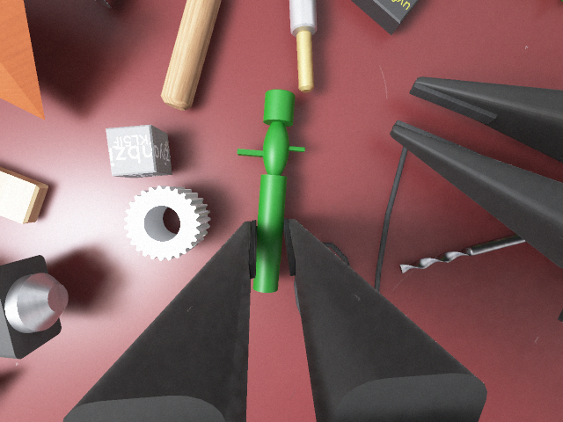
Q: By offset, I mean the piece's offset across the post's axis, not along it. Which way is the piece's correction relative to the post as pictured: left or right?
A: Right

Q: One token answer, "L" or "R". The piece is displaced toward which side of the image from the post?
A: L

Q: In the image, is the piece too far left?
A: Yes

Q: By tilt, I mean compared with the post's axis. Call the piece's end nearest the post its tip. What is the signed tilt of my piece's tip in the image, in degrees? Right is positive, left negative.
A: 7.4°
